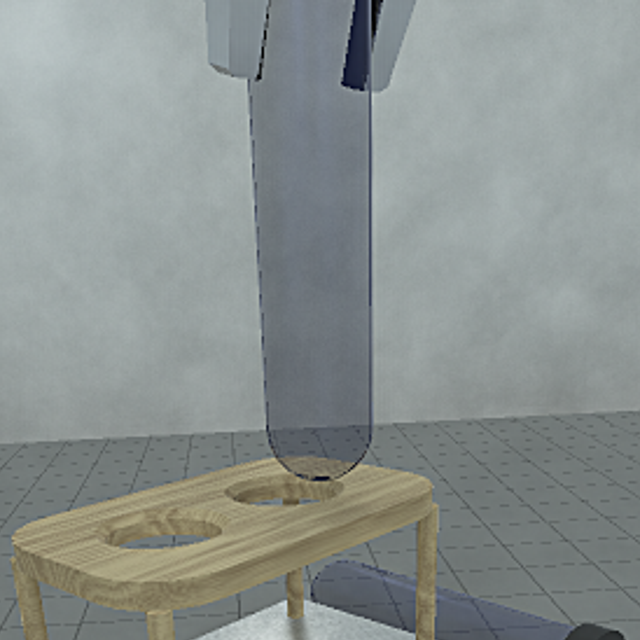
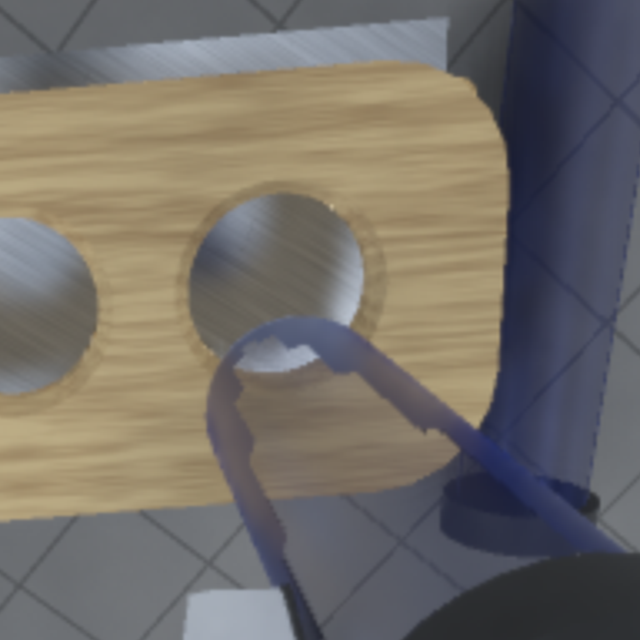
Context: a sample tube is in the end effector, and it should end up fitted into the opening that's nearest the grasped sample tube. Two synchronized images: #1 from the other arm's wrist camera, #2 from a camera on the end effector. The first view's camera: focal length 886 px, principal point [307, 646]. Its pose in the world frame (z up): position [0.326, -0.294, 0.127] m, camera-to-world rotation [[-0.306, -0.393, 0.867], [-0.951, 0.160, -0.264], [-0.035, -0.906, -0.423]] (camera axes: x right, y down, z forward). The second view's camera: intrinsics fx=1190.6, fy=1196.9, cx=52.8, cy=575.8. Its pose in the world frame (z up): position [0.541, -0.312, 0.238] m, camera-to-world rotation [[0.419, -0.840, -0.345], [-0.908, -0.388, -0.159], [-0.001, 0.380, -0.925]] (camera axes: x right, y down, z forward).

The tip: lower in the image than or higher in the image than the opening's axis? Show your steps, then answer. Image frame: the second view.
Tip at [282, 389], opening at [280, 290]
Gap along the axis ≈ 4.5 mm
Pushed straight in, it lands at [277, 382]
Its miss has a component of 91.3 px toward the bottom of the picture
Scale that way ≈ 7.19 px/mm
Offset = 91.3 / 7.19 = 12.7 mm
Answer: lower
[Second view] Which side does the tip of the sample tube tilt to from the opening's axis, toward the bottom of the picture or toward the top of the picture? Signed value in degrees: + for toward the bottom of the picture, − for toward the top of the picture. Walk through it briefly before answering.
Tip at [282, 389]
50 mm back along its center line: [371, 508]
If it were straight, that would be at [371, 508]
The difference has a component of 0.0 px toward the bottom of the picture
At about 9.58 px/mm, that's 0.0 / 9.58 = 0.0 mm
Its back end leans asin(0.0 / 50) = 0° that way
Answer: 0
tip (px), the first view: [321, 478]
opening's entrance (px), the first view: [284, 489]
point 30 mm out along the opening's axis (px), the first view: [278, 361]
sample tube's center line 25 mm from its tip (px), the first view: [317, 367]
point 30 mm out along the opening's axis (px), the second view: [326, 332]
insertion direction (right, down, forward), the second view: [0.00, -0.38, 0.93]
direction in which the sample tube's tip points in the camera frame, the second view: [0.00, -0.38, 0.93]
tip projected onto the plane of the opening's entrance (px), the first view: [321, 498]
